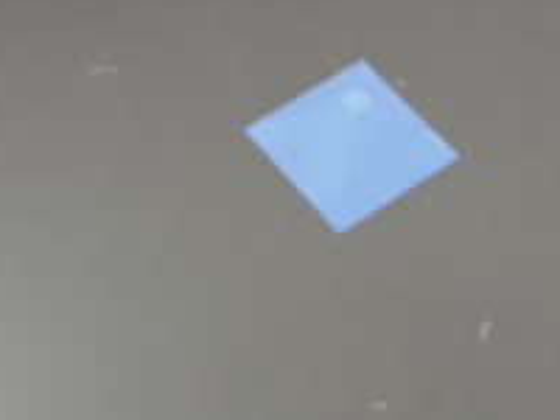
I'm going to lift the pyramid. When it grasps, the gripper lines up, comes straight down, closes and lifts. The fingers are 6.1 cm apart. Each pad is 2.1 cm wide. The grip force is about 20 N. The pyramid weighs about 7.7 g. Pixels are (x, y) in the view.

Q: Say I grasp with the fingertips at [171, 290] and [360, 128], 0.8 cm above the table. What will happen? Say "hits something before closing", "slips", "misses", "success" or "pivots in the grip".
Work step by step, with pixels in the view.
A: Way in: a finger hits the pyramid at [350, 92].
Answer: hits something before closing
